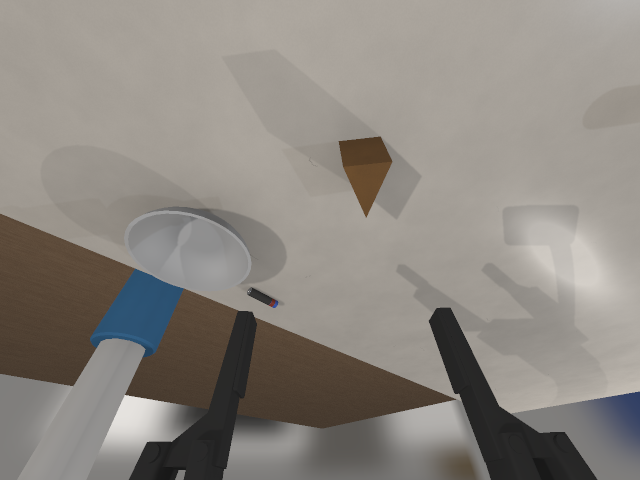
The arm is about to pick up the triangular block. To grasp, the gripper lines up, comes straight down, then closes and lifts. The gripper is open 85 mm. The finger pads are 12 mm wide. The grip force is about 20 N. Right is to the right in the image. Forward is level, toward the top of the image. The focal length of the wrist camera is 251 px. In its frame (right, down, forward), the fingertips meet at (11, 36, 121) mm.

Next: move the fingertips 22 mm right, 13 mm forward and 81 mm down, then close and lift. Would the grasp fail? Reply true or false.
true

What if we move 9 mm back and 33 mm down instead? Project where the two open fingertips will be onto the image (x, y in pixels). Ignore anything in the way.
(267, 275) and (409, 272)

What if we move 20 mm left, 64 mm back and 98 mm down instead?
(263, 255) and (354, 254)

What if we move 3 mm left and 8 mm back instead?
(251, 325) and (420, 322)

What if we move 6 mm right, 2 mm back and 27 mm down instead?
(274, 275) and (425, 273)

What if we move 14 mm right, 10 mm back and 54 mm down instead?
(292, 250) and (420, 248)

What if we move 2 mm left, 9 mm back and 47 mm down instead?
(267, 256) and (400, 254)

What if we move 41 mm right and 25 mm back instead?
(337, 339) and (490, 336)

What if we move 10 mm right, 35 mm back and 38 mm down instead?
(288, 292) and (412, 290)
